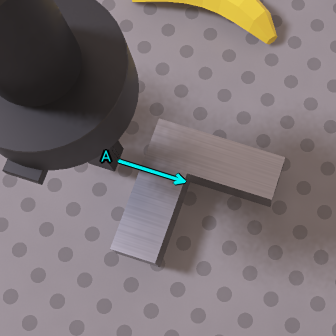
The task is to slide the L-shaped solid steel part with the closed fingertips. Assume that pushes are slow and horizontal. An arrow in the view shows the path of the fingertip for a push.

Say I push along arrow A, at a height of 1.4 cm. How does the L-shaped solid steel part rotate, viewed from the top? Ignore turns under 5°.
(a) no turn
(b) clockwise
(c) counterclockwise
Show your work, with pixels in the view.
The push goes from (119, 161) to (184, 181).
In the view, it goes mostly right.
The center of mass is at (189, 183).
The push's line passes through the center of mass.
Pushing right, through the center of mass, slides it with almost no turn.
Answer: a
